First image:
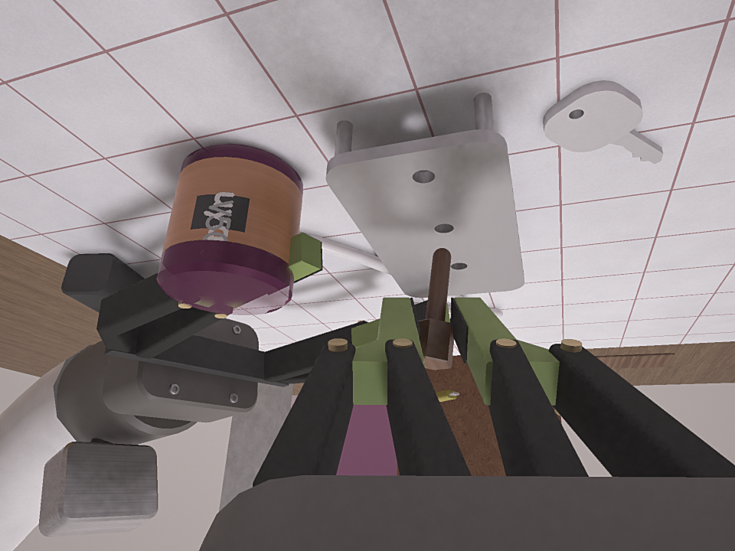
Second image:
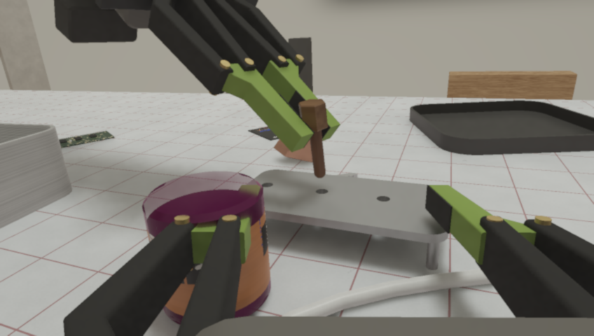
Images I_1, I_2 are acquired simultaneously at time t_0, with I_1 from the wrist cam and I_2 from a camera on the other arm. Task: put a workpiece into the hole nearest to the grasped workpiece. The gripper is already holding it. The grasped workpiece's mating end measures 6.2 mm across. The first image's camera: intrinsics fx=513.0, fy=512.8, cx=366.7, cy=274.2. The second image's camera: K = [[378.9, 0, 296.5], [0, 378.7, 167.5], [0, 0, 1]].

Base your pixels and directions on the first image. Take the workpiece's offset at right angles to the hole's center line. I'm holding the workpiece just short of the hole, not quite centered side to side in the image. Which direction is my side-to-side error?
Leftward.

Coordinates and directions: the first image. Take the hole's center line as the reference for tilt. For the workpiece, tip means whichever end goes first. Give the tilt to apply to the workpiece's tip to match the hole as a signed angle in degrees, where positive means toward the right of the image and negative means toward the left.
-7°

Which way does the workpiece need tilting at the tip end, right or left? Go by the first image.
Left
